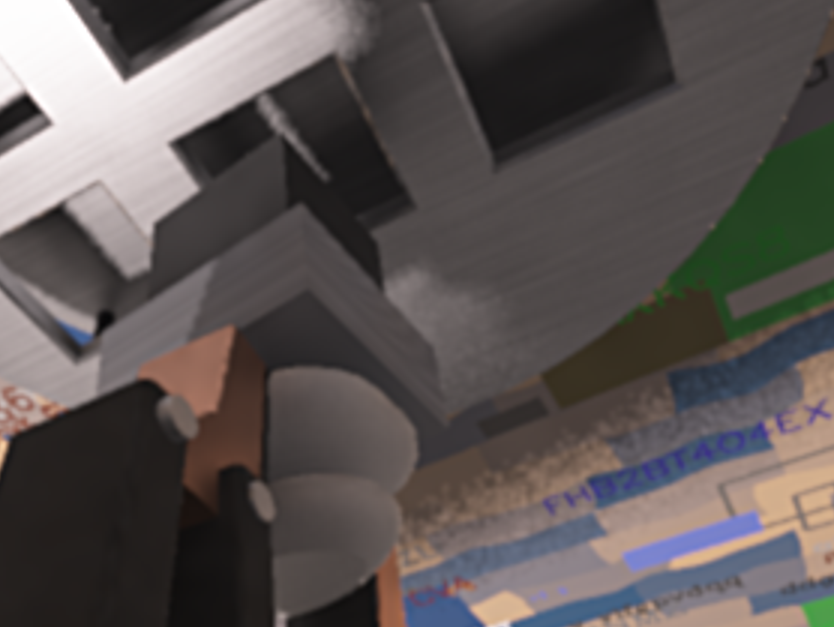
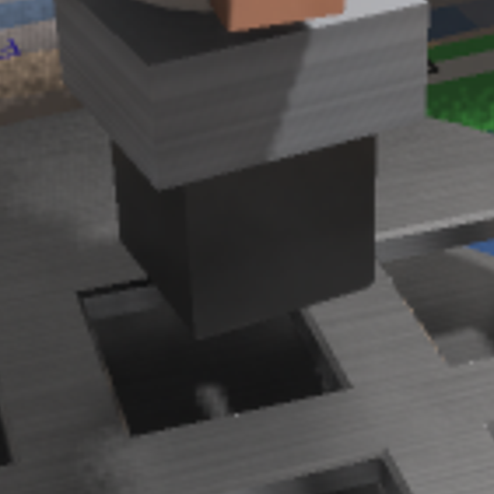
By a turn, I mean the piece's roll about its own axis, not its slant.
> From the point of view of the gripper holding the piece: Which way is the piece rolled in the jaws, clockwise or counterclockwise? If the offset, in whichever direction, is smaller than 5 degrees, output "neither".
counterclockwise
